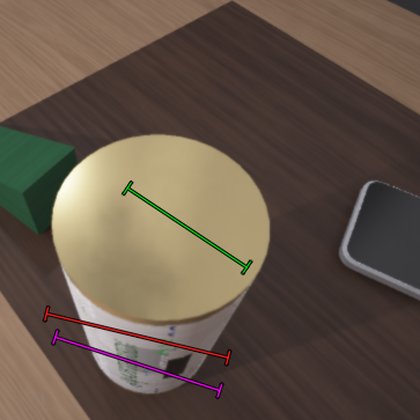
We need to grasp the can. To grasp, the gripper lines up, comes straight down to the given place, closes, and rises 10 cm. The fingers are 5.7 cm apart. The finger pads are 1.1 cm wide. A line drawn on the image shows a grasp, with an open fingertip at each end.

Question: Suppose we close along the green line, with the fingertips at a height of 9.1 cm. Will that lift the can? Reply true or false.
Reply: false
